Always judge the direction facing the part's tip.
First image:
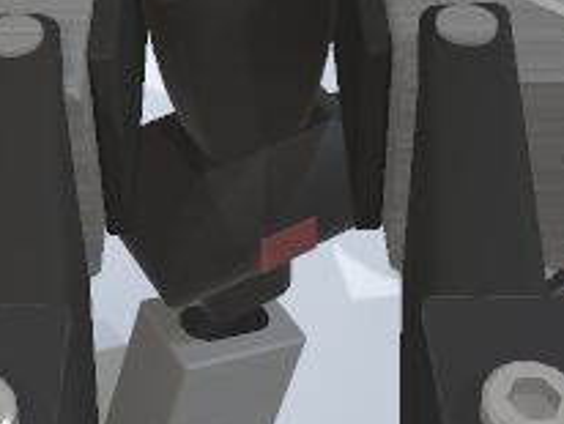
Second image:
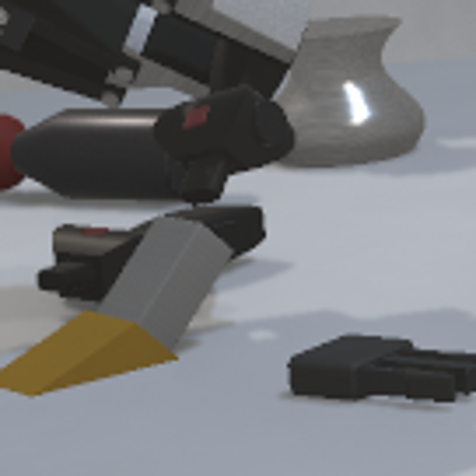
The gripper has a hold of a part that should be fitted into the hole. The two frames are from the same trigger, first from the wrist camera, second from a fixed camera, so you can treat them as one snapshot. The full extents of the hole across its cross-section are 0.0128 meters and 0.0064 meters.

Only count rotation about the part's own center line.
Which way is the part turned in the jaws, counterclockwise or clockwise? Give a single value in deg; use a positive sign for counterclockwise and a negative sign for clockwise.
-30
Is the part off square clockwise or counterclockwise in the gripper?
Clockwise
